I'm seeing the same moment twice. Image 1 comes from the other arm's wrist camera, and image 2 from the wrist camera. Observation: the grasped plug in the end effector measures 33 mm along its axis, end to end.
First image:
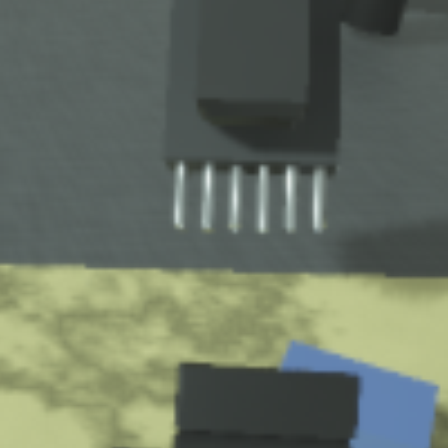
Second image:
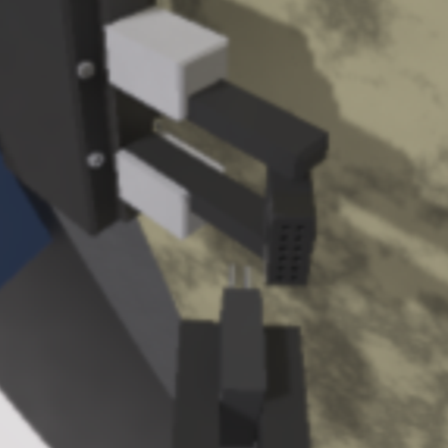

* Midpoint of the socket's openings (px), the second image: (290, 254)
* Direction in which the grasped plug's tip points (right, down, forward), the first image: [-0.03, 1.00, -0.08]
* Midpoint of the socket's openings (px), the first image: (267, 368)
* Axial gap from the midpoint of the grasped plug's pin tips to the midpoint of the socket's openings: 18 mm
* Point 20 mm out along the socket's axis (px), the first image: (276, 227)
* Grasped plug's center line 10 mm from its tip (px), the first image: (251, 152)
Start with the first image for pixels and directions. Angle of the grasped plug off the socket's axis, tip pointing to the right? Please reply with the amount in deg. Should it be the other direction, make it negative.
2
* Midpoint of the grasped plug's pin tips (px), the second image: (236, 295)
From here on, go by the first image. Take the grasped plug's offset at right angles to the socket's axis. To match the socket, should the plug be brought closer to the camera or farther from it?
Farther
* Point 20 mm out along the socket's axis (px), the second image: (295, 317)
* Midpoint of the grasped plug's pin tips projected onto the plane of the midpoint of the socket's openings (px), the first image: (239, 368)
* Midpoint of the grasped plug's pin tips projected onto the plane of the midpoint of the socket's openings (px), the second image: (236, 239)
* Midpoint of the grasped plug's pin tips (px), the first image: (248, 229)
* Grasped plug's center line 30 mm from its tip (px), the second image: (238, 407)
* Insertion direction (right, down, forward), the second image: [-0.02, -0.65, 0.76]
